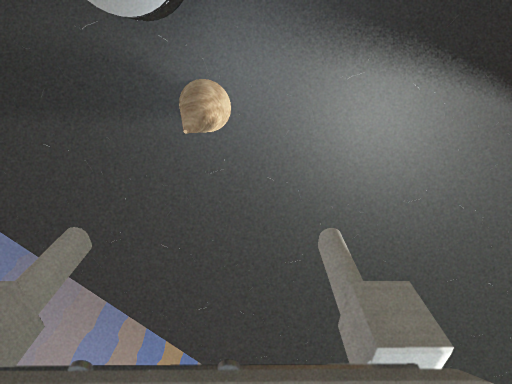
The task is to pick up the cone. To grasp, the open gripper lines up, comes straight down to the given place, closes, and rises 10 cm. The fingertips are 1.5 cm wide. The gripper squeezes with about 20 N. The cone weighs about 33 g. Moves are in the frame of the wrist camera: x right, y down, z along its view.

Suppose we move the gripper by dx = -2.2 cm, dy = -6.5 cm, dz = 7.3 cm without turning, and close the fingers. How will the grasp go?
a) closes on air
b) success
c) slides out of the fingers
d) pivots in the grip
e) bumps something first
c

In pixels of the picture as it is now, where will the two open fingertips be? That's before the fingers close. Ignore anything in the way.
(124, 135) and (266, 137)

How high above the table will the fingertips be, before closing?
6.1 cm
